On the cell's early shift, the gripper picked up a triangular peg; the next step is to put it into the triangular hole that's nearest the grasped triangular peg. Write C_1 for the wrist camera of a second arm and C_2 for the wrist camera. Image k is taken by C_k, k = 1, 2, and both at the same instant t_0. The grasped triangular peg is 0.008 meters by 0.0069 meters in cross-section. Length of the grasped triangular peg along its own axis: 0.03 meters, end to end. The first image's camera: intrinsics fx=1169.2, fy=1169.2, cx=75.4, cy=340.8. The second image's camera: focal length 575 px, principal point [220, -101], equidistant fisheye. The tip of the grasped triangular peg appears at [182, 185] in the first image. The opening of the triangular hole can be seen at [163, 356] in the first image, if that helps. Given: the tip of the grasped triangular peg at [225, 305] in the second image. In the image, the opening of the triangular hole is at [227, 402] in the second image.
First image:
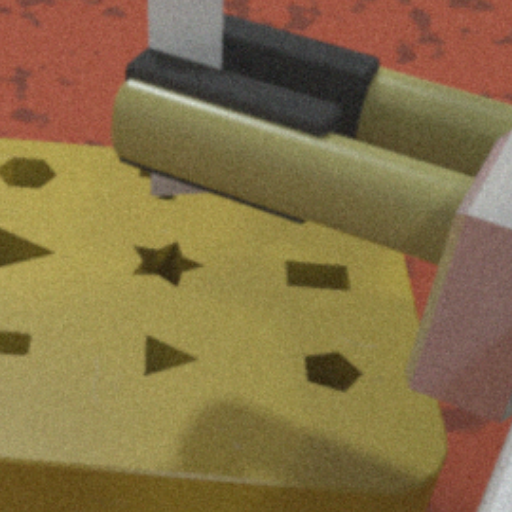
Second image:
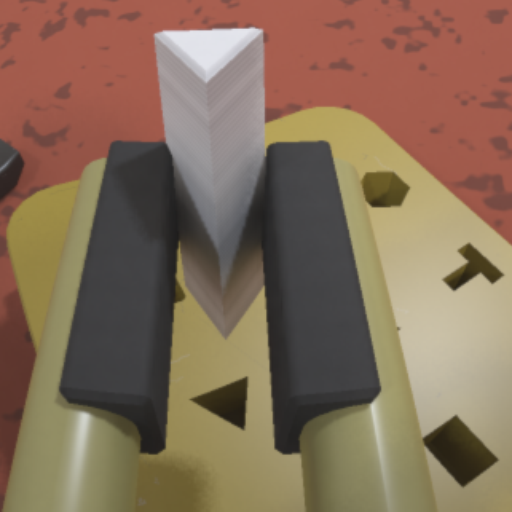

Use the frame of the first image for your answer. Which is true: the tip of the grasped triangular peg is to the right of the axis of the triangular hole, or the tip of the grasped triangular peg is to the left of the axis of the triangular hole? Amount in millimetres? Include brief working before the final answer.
Tip at [182, 185], triangular hole at [163, 356]
Gap along the axis ≈ 27.8 mm
Pushed straight in, it lands at [158, 355]
Its miss has a component of 4.6 px to the left
Scale that way ≈ 7.31 px/mm
Offset = 4.6 / 7.31 = 0.6 mm
=> left, 0.6 mm
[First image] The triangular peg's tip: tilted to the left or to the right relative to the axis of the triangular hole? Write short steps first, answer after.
Tip at [182, 185]
20 mm back along its center line: [183, 32]
If it were straight, that would be at [203, 34]
The difference has a component of 20.1 px to the left
At about 9.08 px/mm, that's 20.1 / 9.08 = 2.2 mm
Its rear end leans asin(2.2 / 20) = 6° that way, so its tip points to the right
=> right
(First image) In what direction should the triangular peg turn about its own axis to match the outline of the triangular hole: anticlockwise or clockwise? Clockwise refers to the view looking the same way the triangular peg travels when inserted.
anticlockwise
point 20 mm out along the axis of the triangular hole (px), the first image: [180, 238]
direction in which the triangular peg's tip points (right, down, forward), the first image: [0.05, 0.76, 0.65]
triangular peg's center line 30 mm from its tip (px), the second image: [207, 45]
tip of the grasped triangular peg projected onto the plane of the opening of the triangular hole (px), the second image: [225, 398]
